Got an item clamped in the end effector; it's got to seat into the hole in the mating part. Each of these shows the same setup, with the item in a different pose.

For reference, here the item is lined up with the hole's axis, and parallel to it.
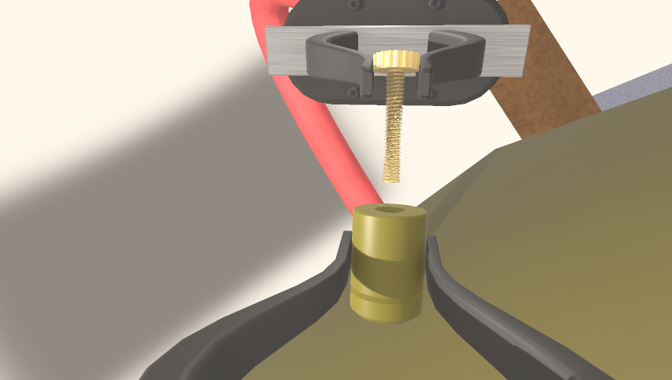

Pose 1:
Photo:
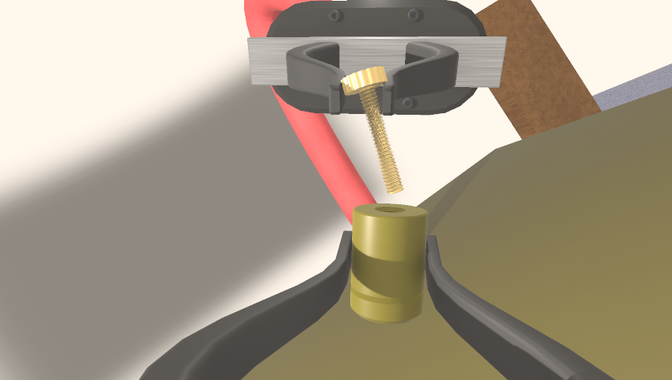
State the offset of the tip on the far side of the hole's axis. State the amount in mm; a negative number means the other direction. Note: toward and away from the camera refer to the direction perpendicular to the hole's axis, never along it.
2.1
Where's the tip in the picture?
[395, 191]
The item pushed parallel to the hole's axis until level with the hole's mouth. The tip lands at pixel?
[394, 208]
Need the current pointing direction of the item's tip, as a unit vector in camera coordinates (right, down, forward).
[0.29, 0.95, 0.11]
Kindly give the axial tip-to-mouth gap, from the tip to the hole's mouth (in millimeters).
4.7

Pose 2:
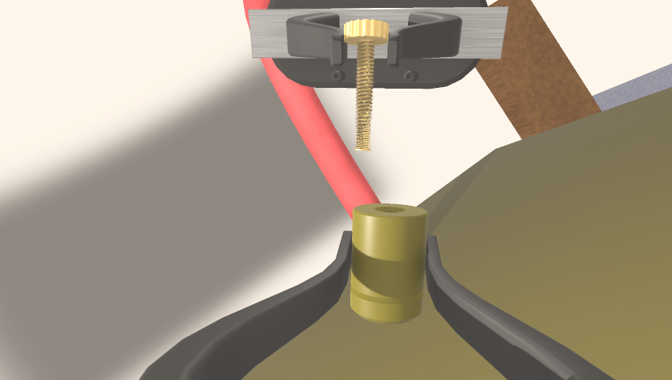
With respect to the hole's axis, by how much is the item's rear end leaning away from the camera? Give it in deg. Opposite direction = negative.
0
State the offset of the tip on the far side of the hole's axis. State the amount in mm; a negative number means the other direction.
3.3
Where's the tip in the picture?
[362, 150]
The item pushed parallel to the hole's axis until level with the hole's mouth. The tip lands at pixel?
[360, 206]
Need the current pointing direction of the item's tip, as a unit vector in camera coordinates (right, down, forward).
[-0.02, 0.99, 0.14]
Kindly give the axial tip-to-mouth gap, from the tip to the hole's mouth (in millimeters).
15.8

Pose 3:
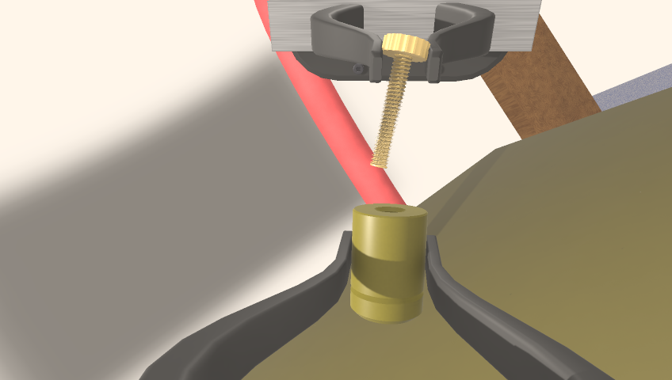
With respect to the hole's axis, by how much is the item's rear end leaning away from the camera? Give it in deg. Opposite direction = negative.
-1
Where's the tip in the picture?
[378, 166]
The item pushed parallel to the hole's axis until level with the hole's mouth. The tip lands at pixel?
[376, 209]
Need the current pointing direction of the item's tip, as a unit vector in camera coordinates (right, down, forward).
[-0.20, 0.96, 0.17]
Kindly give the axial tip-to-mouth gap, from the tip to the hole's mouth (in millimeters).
11.7

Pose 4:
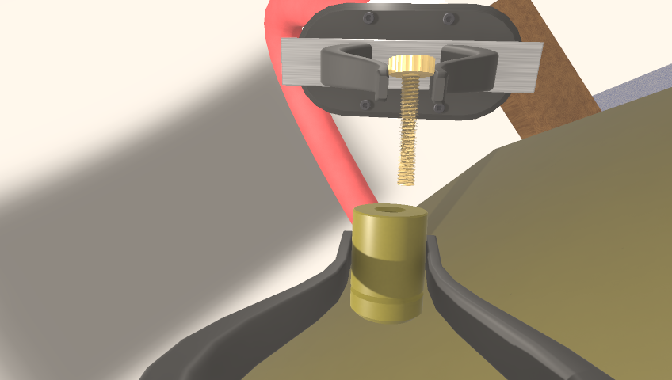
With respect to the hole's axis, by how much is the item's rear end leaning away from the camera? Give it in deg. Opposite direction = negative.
0
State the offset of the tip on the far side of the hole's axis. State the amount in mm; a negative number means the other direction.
1.2
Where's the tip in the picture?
[405, 184]
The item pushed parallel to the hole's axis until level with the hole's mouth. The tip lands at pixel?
[404, 209]
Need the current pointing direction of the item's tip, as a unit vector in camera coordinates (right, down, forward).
[-0.02, 0.99, 0.14]
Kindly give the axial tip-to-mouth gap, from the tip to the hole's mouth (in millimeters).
6.8

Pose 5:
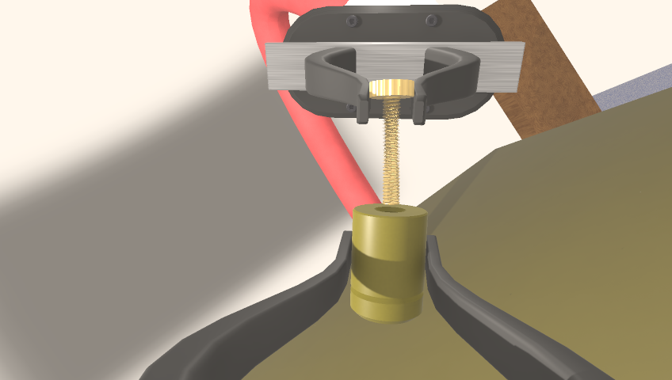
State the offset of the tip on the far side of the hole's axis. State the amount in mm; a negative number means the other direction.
2.8
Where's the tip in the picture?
[391, 203]
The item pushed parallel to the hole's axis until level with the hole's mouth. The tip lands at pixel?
[390, 207]
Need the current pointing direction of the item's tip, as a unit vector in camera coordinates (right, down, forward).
[0.01, 0.99, 0.14]
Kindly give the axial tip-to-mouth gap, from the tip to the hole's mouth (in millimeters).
1.2
